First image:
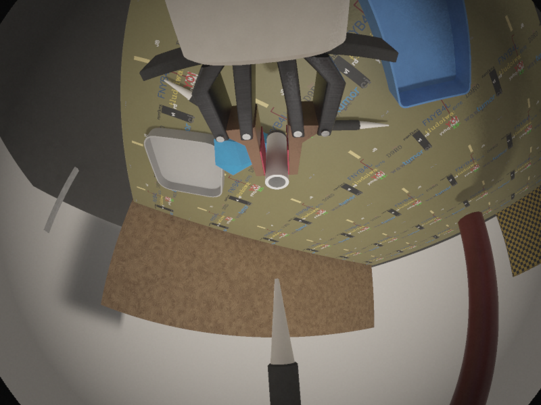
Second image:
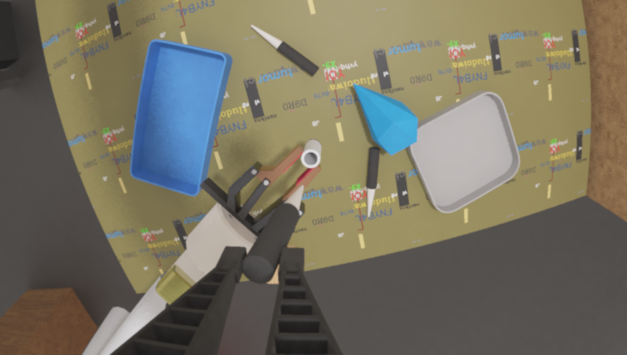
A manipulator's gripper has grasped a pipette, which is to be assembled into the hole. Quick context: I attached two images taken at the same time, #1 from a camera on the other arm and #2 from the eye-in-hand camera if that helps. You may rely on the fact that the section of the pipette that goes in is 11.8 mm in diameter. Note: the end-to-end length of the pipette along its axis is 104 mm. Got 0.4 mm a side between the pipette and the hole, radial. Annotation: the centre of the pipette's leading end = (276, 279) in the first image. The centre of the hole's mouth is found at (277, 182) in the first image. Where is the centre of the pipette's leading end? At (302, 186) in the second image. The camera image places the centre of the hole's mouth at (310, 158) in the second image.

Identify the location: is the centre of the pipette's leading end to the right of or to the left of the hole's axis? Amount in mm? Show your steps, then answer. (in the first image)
Leading end at (276, 279), hole at (277, 182)
Gap along the axis ≈ 68.2 mm
Pushed straight in, it lands at (276, 179)
Its miss has a component of 0.5 px to the left
Scale that way ≈ 1.42 px/mm
Offset = 0.5 / 1.42 = 0.4 mm
=> left, 0.4 mm
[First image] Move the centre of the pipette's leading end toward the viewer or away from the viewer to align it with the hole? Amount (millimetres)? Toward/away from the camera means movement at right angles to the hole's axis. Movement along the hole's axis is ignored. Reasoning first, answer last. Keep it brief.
The first image: leading end at (276, 279), hole at (277, 182)
The second image: leading end at (302, 186), hole at (310, 158)
Let g be the gap along the axis, d the offset away from the first image's camera, and s the offset to the right in the first image
s ≈ -0.3 mm
In the first image it looks 51.6 mm out along the axis: 0.79 g + 0.62 d = 51.6
In the second image it looks 20.4 mm out along the axis: 0.26 g - 0.79 d - 0.56 s = 20.4
Solving: g = 67.9 mm, d = -3.3 mm
=> away, 3.3 mm
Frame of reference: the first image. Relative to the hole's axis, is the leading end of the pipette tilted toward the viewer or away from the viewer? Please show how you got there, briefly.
If it were straight, the pipette would be seen about 79° from end-on
It's seen about 74° from end-on
Its back end leans 79 - 74 = 5° toward the viewer, so its leading end points away from the viewer
=> away
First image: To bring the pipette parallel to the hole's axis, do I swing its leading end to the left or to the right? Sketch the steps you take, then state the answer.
Leading end at (276, 279)
50 mm back along its center line: (283, 370)
If it were straight, that would be at (276, 369)
The difference has a component of 6.3 px to the right
At about 2.04 px/mm, that's 6.3 / 2.04 = 3.1 mm
Its back end leans asin(3.1 / 50) = 4° that way, so its leading end points to the left
=> right
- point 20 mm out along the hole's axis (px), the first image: (277, 206)
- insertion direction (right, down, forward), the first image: [0.00, -0.84, 0.54]
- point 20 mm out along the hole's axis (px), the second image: (309, 164)
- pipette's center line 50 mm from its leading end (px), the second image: (285, 217)
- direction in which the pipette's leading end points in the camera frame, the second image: [0.15, -0.32, 0.94]
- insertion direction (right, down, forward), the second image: [0.05, -0.30, 0.95]
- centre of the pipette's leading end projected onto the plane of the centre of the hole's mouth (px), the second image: (308, 161)
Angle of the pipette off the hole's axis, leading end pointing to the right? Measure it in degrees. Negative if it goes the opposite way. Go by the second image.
+6
